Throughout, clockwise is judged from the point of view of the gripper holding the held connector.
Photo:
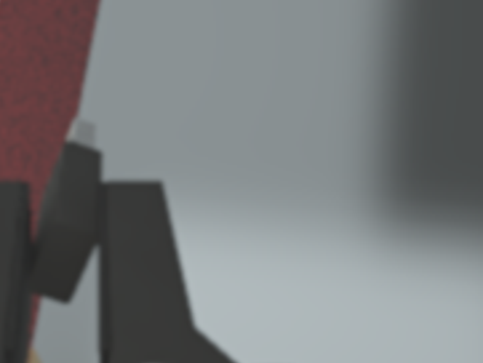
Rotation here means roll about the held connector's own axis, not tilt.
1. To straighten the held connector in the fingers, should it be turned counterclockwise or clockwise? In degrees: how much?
Counterclockwise, 20°
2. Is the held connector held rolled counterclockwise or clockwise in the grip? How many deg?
Clockwise, 20°
